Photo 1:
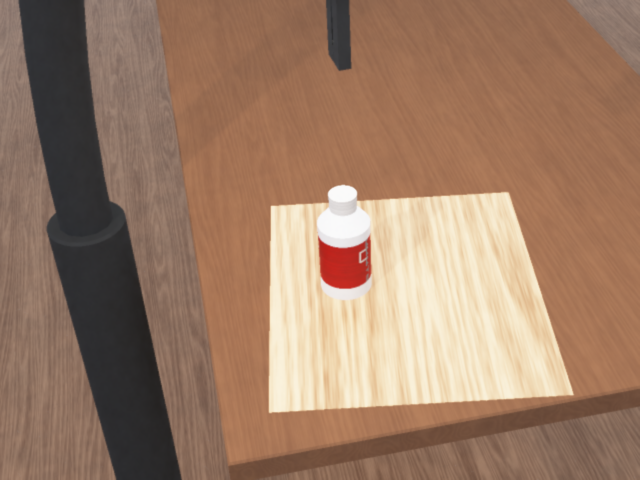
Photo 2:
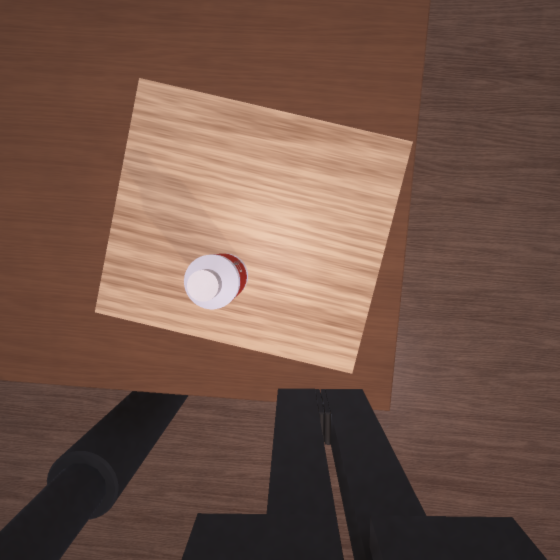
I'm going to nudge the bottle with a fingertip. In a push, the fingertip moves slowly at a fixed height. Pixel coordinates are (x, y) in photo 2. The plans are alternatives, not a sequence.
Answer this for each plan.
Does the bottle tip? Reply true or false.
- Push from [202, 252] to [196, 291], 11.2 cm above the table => true
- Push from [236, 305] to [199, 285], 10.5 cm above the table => true
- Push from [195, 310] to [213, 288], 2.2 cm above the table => false
